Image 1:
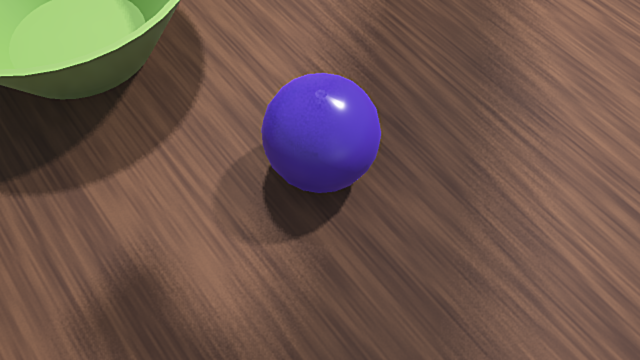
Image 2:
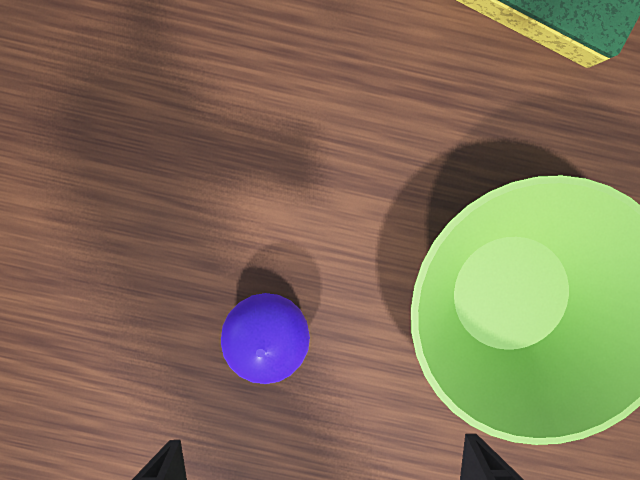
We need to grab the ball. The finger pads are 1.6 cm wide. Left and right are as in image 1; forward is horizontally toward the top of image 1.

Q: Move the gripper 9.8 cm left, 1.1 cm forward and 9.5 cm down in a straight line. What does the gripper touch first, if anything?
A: Nothing
